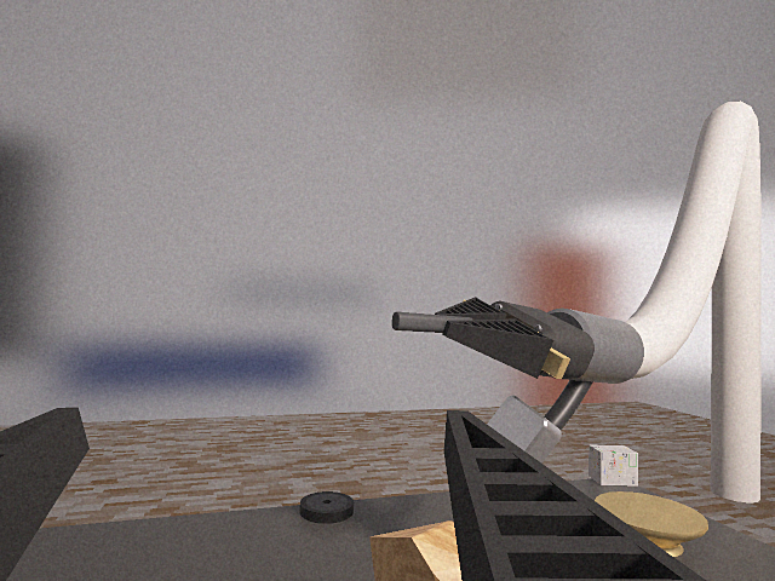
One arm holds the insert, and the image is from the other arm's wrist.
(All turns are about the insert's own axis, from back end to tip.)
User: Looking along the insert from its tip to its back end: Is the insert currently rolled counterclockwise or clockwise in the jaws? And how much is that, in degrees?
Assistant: counterclockwise, 21 degrees
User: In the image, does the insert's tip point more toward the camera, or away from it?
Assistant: toward
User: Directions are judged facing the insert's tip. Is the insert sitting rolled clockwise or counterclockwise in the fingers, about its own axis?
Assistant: counterclockwise
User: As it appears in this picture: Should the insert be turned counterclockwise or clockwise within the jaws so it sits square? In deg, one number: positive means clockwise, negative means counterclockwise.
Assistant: 21
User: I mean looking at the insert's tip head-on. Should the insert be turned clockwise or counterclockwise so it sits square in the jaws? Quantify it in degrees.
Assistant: clockwise, 21 degrees
